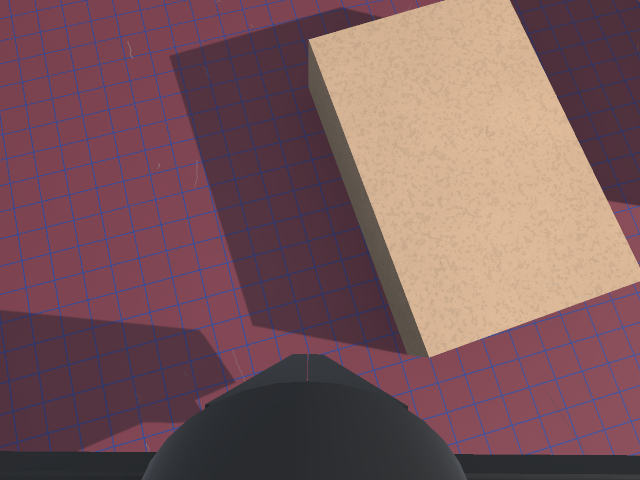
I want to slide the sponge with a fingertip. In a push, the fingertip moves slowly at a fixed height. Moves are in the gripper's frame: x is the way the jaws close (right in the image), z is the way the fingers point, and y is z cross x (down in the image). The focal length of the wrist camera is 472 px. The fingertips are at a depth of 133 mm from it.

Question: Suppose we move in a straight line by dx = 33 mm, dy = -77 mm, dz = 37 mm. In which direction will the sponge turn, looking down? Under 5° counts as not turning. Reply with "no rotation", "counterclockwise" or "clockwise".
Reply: clockwise
